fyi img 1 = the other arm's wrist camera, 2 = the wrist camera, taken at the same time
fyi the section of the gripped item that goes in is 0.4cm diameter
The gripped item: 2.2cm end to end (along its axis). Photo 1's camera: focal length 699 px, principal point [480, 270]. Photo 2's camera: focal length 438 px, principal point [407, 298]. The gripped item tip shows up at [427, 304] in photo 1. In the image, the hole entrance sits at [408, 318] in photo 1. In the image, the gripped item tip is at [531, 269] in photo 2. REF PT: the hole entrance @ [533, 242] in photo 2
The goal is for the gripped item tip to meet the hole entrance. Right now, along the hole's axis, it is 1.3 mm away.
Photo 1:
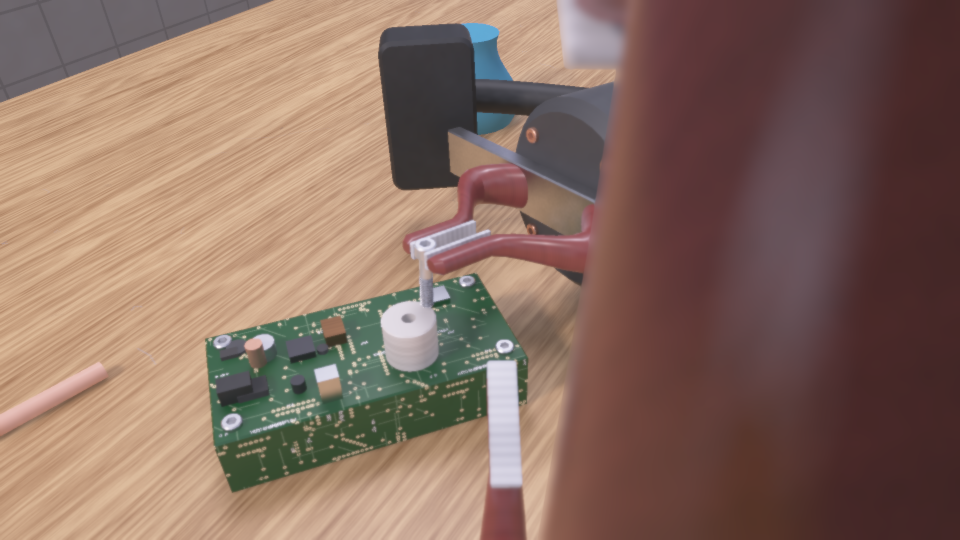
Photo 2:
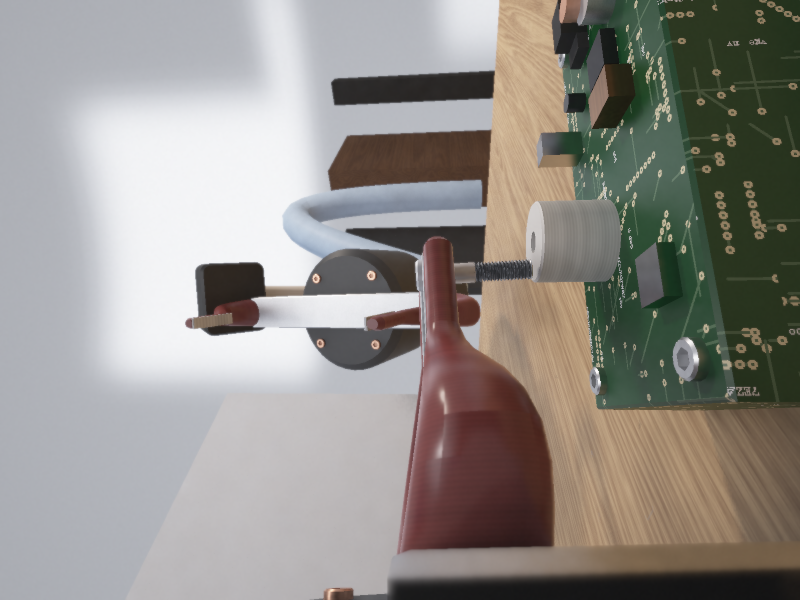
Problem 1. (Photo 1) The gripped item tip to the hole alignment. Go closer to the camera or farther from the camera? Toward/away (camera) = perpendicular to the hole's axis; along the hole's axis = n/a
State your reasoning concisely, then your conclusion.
Photo 1: tip at [427, 304], hole at [408, 318]
Photo 2: tip at [531, 269], hole at [533, 242]
Let g be the gap along the axis, d the offset away from photo 1's camera, and s the offset to the right in photo 1
s ≈ 5.8 mm
In photo 1 it looks 3.5 mm out along the axis: 0.75 g + 0.66 d - 0.01 s = 3.5
In photo 2 it looks 0.3 mm out along the axis: 0.98 g - 0.2 d - 0.03 s = 0.3
Solving: g = 1.3 mm, d = 3.9 mm
Answer: Closer

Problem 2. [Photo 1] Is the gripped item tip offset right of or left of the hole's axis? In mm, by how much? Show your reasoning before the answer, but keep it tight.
Tip at [427, 304], hole at [408, 318]
Gap along the axis ≈ 1.3 mm
Pushed straight in, it lands at [427, 307]
Its miss has a component of 19.7 px right
Scale that way ≈ 3.4 px/mm
Offset = 19.7 / 3.4 = 5.8 mm
Answer: Right, 5.8 mm

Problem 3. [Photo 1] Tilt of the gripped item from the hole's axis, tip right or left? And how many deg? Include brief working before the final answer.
Tip at [427, 304]
20 mm back along its center line: [425, 249]
If it were straight, that would be at [422, 249]
The difference has a component of 3.2 px right
At about 3.59 px/mm, that's 3.2 / 3.59 = 0.9 mm
Its tail end leans asin(0.9 / 20) = 3° that way, so its tip points left
Answer: Left, 3°
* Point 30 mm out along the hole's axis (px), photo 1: [399, 233]
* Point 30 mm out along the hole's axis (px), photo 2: [384, 245]
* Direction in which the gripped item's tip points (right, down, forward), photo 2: [1.00, -0.06, -0.07]
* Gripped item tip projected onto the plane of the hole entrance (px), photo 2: [538, 269]

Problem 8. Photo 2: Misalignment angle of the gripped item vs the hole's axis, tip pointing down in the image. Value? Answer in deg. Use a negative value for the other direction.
-3

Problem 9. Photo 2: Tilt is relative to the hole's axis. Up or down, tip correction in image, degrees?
Down 3°

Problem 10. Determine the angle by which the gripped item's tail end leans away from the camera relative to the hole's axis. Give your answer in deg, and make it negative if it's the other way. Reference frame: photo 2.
-1
